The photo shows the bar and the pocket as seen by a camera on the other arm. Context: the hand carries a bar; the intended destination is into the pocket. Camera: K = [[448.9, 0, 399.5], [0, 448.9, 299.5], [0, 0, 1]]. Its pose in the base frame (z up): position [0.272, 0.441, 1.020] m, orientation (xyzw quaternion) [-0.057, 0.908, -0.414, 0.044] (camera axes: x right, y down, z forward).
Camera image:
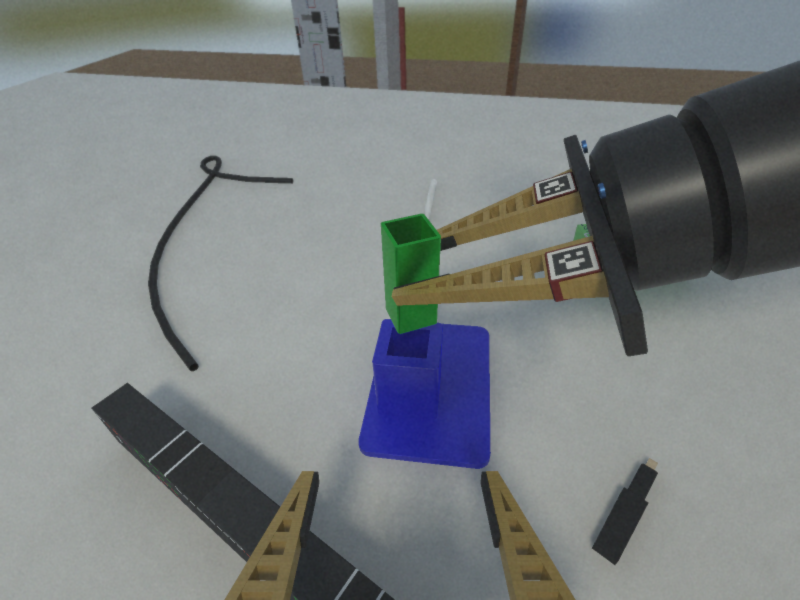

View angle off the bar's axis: 45.8 deg
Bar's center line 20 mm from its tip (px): (410, 283)
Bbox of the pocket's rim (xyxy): [386, 327, 430, 358]
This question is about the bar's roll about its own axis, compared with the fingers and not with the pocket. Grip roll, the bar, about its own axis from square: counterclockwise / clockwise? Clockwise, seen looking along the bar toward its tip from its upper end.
Counterclockwise
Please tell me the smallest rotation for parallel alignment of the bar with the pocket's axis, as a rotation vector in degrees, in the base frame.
[1, 1, 0]
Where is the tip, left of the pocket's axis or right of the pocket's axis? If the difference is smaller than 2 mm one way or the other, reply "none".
none
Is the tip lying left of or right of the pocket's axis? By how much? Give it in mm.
1.4 mm right
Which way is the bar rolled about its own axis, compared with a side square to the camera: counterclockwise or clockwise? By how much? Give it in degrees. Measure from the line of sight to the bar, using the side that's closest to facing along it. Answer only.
20.6 deg counterclockwise
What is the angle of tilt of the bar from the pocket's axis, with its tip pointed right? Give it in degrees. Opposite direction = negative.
-0.5
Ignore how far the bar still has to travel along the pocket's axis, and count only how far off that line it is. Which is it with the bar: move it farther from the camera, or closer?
Move it farther from the camera, 2.1 mm.
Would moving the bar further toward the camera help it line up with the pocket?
No
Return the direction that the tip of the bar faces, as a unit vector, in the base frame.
[0.01, -0.02, -1.00]
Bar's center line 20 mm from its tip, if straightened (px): (410, 282)
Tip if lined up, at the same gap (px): (408, 312)
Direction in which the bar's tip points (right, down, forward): [0.02, 0.74, 0.67]
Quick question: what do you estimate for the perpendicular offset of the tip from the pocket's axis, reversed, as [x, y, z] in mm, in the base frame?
[1.7, -1.9, 0.0]
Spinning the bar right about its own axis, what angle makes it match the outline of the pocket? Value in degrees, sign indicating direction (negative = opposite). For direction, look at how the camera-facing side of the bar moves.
-27.9
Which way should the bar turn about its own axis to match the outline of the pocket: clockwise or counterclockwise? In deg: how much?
27.9 deg clockwise
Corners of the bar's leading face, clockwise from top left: (384, 307), (422, 297), (438, 323), (398, 334)
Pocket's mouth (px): (408, 342)
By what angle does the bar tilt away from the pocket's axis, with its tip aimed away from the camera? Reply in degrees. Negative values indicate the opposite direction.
1.4
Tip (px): (410, 315)
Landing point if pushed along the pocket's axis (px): (411, 345)
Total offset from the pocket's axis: 2.5 mm
